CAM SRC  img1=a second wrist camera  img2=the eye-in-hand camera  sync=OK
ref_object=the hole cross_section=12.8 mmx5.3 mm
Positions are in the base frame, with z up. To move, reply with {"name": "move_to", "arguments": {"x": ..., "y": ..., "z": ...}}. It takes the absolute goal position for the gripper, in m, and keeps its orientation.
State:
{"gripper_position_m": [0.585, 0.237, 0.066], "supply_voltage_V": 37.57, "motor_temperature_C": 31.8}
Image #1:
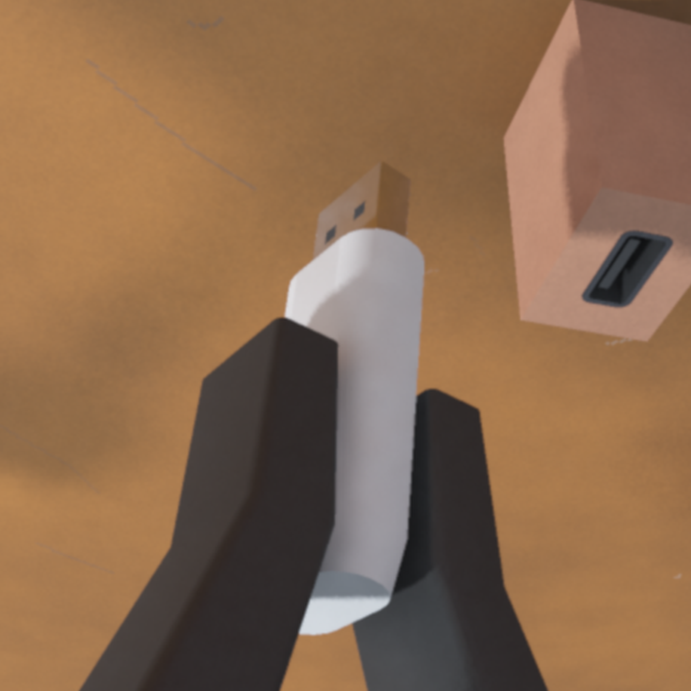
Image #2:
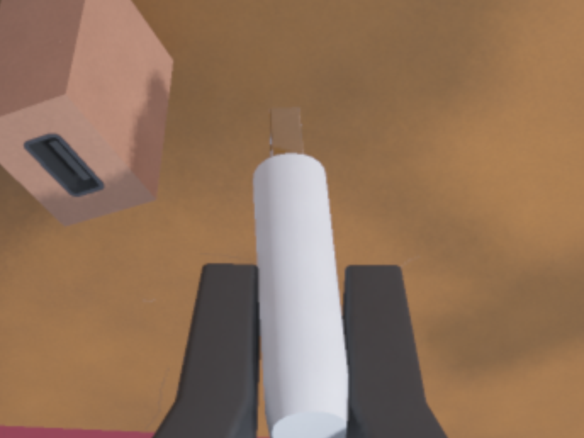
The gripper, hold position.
{"name": "move_to", "arguments": {"x": 0.585, "y": 0.237, "z": 0.066}}
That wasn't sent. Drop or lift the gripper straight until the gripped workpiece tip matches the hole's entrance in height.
{"name": "move_to", "arguments": {"x": 0.585, "y": 0.237, "z": 0.064}}
